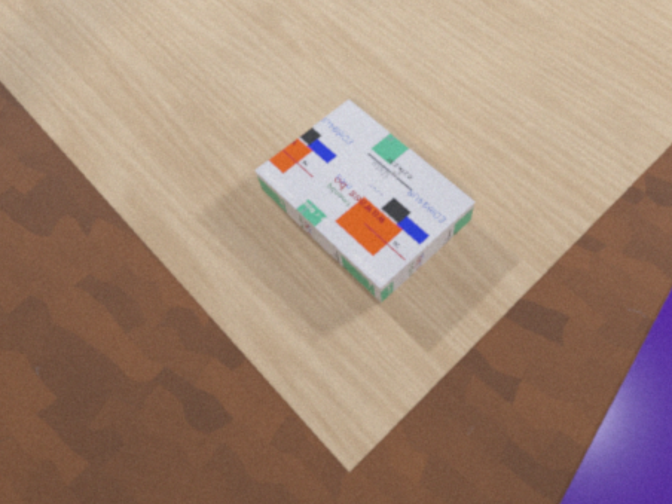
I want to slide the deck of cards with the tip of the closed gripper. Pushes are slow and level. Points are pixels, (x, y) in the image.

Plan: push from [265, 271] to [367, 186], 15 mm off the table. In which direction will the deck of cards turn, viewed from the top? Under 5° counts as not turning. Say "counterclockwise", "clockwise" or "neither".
neither
